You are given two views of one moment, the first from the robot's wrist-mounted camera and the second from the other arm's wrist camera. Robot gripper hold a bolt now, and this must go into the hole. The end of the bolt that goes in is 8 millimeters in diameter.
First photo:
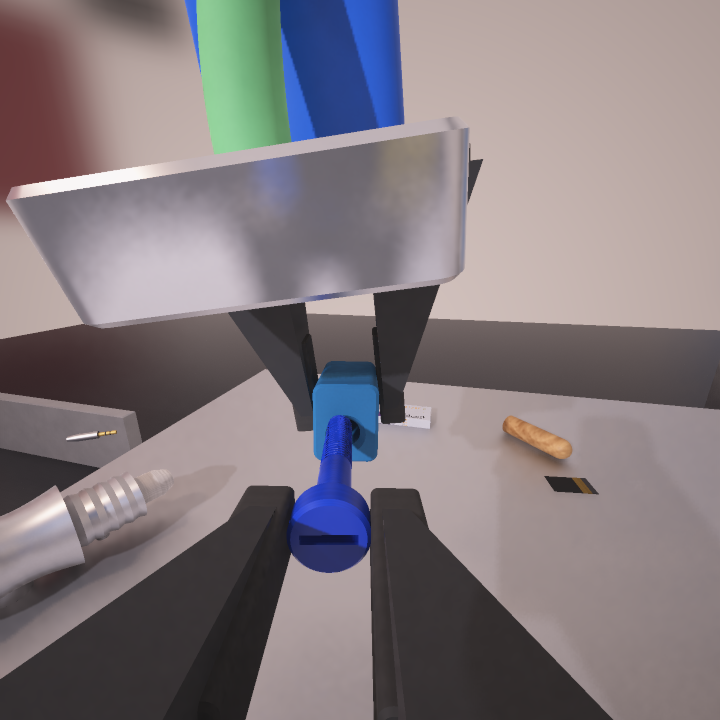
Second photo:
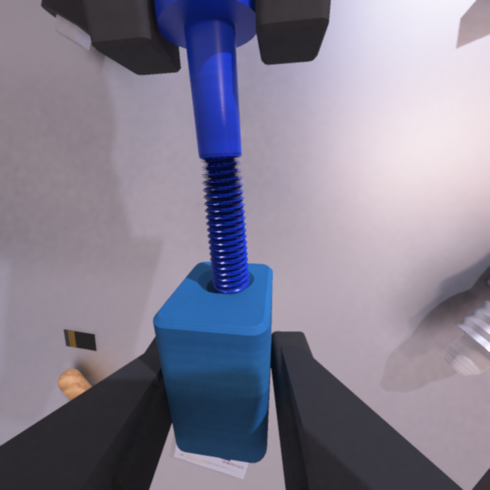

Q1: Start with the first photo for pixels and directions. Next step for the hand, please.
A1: Shift the bolt 2 mm to the right and 3 mm further from the camera. Then guide it straight in.
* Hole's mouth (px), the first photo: (345, 434)
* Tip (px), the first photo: (339, 426)
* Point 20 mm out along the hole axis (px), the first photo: (341, 466)
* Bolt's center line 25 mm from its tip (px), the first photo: (336, 466)
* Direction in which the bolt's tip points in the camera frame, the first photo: [-0.02, -0.21, 0.98]
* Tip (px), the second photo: (231, 284)
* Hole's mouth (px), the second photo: (226, 278)
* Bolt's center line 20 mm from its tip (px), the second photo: (223, 191)
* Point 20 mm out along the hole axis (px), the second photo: (221, 191)
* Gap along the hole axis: 0 mm
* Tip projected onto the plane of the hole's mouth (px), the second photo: (231, 285)
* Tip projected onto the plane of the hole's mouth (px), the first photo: (339, 425)

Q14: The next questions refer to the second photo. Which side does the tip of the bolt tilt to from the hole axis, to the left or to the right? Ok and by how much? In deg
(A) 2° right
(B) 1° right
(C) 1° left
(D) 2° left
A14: A

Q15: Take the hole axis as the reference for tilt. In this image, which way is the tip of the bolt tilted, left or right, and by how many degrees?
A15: Right, 2 degrees
